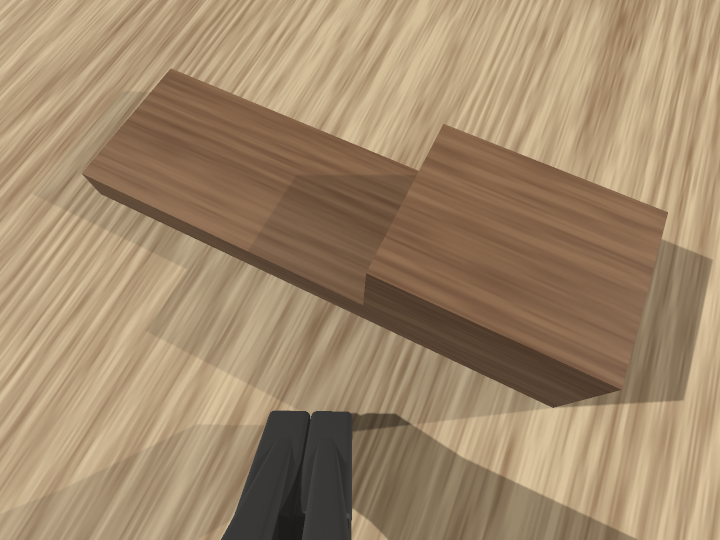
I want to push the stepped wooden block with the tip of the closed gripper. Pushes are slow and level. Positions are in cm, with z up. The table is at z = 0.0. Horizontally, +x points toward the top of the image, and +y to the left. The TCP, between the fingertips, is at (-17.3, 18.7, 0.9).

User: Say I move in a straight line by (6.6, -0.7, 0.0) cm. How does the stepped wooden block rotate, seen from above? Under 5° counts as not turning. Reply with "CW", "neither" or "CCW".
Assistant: CW
